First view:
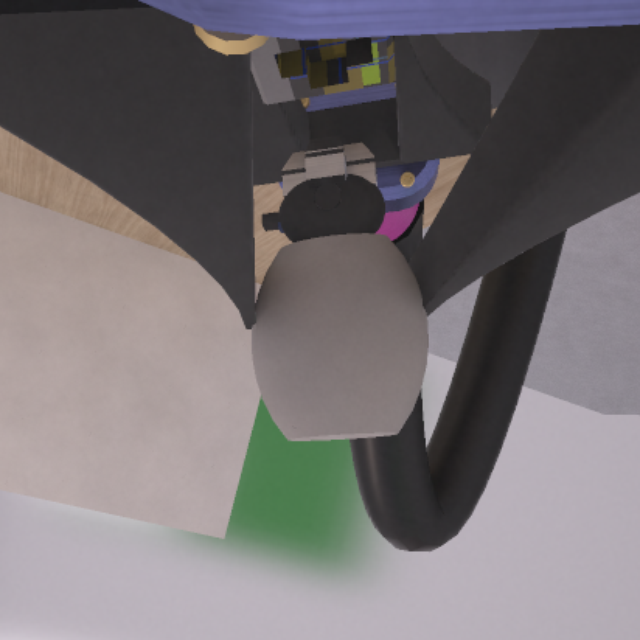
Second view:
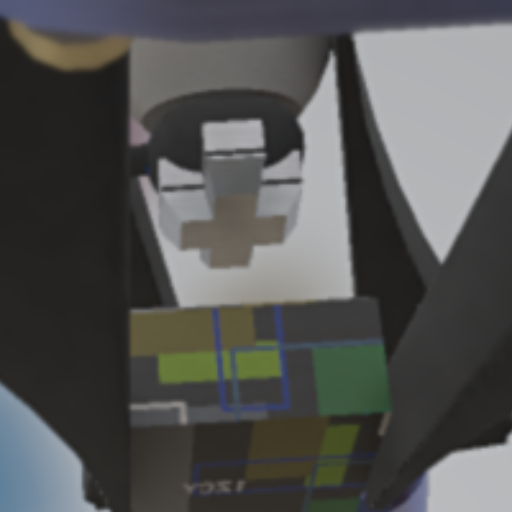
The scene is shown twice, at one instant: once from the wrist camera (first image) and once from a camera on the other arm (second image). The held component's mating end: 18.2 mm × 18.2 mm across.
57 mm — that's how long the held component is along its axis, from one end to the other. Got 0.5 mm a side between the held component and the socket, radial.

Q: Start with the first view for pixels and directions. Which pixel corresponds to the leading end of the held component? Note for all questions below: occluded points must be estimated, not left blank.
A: (329, 154)

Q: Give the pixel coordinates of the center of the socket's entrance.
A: (324, 58)

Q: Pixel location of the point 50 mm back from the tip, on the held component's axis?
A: (340, 400)

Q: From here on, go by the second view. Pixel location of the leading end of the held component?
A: (232, 233)

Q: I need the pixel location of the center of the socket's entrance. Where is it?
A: (245, 367)

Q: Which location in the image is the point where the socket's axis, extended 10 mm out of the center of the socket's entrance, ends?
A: (239, 299)

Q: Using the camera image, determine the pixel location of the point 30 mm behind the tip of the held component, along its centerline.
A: (214, 49)

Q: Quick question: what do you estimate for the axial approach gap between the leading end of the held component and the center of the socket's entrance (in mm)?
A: 20.2 mm

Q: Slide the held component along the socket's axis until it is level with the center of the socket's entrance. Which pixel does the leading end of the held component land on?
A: (245, 367)

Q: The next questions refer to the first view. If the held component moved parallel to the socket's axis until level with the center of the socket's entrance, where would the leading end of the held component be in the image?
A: (324, 58)

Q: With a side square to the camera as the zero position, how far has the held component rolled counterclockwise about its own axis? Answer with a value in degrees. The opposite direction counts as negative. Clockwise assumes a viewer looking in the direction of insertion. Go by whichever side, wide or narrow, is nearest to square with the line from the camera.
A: 6

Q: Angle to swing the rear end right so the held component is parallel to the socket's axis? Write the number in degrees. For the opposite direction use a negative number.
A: 0

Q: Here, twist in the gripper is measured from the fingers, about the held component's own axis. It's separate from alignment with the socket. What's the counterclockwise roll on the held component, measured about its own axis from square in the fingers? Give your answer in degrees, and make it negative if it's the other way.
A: 12
